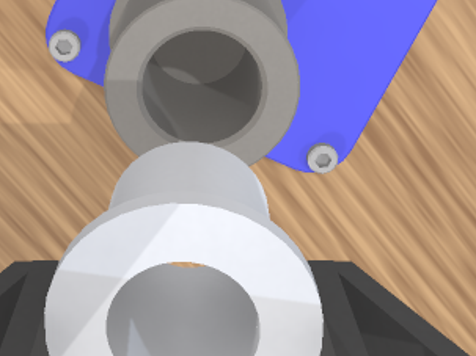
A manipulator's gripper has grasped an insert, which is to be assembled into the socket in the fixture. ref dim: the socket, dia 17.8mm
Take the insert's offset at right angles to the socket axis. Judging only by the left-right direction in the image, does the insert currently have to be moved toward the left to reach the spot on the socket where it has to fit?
No
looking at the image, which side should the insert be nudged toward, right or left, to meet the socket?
right
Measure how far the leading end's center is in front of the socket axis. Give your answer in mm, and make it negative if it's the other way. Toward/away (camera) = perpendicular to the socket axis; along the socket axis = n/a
-2.1
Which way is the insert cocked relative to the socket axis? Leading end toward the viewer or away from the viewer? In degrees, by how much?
1.0° away
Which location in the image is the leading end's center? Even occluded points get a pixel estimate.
[189, 215]
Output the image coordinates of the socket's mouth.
[202, 89]
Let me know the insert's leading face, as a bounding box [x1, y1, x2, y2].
[110, 141, 268, 284]
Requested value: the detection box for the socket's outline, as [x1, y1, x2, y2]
[141, 31, 262, 145]
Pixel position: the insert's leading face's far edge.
[192, 284]
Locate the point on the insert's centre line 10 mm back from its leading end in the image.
[186, 269]
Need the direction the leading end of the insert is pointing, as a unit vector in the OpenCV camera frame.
[0.03, -0.24, 0.97]
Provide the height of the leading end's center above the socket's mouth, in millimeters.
32.2
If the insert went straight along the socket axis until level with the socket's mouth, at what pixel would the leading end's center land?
[187, 103]
